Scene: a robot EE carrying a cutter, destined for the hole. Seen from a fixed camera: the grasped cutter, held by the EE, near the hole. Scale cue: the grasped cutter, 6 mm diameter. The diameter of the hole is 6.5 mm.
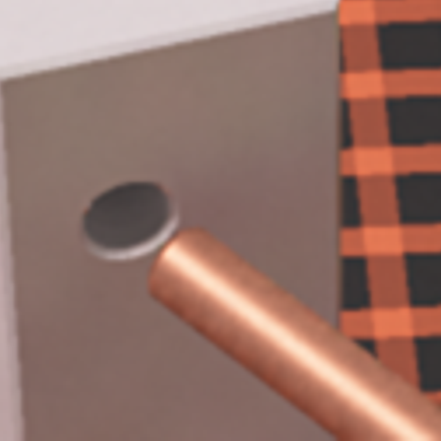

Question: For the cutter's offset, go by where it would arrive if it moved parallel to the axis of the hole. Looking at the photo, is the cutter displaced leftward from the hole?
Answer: No

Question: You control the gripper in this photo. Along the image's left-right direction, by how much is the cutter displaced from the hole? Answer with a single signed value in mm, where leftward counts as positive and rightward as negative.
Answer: -1.8 mm

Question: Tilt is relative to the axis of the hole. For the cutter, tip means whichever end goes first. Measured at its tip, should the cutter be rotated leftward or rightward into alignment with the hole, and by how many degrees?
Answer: Rightward, 30°

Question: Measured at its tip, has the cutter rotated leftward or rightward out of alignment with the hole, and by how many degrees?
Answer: Leftward, 30°

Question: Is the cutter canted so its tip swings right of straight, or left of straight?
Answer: Left

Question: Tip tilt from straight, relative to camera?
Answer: 19° toward the camera.

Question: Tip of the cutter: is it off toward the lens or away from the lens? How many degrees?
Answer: Toward the lens, 19°

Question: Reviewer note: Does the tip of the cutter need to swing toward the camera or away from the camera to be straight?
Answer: The tip needs to swing 19° away from the camera.
